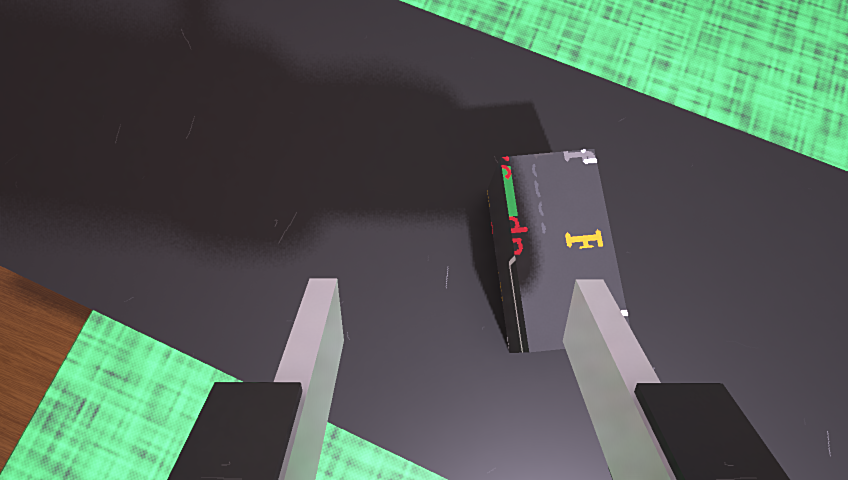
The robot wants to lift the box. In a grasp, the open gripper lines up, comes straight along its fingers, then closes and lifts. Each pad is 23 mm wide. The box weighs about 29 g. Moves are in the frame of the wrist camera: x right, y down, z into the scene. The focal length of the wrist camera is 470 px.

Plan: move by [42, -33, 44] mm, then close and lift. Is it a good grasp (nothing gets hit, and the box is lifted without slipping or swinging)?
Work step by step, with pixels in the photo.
Open fingertips: [468, 208] and [640, 209]
Their height above the table: 40 mm
Way in: clear.
The fingers overlap it by 11 mm from their tips.
Width at the pads: 39 mm
Once gripped, the pads press on it about 5° from head-on.
Weight: about 29 g
Center of mass: [549, 255]
The pads can hold that.
Answer: Yes.

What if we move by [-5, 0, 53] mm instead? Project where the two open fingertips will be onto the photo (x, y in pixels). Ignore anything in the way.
[352, 290] and [517, 291]

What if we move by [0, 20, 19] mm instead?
[350, 361] and [551, 362]

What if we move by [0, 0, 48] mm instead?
[362, 292] and [531, 292]

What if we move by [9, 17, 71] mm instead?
[388, 324] and [539, 324]
